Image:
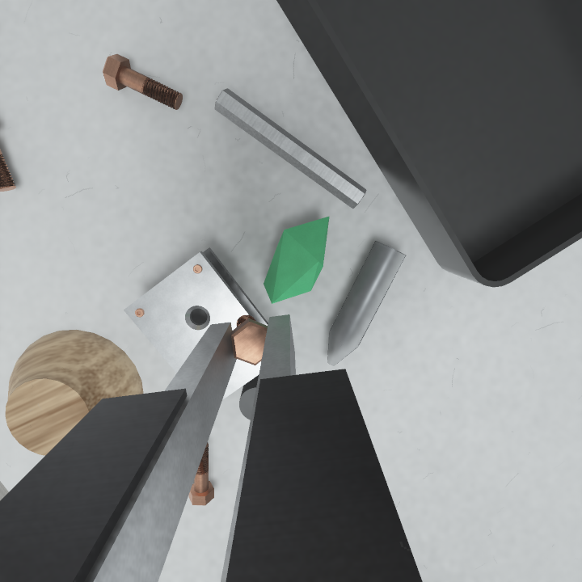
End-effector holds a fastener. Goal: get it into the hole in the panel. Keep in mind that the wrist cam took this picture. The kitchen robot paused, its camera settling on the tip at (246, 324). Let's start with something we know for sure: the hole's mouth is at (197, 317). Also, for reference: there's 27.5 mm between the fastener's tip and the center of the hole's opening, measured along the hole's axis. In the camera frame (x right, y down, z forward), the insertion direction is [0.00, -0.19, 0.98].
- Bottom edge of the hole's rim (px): (198, 326)
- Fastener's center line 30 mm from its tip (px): (251, 341)
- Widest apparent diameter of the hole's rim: 18 px
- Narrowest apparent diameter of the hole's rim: 17 px
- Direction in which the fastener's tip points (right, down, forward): [-0.17, -0.10, 0.98]
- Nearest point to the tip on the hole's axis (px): (181, 336)
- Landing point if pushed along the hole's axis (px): (252, 307)
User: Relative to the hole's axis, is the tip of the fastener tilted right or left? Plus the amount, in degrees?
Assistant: Left, 10 degrees
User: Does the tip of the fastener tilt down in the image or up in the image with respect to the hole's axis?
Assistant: Down
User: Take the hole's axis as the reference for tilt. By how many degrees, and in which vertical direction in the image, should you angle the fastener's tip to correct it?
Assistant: 5° up
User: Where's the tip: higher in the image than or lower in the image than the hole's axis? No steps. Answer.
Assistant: Higher
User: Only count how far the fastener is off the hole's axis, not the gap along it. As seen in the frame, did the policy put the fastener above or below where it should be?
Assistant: Above
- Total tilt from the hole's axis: 11 degrees
